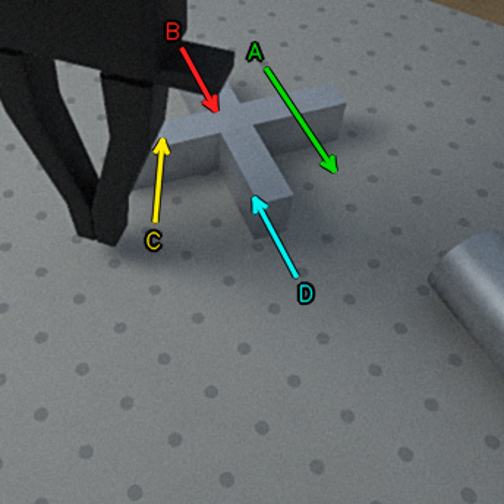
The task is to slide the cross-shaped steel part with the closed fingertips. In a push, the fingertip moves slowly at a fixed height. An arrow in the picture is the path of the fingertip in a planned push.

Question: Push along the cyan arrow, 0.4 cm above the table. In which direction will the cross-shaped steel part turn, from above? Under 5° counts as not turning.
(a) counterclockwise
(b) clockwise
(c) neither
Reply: c
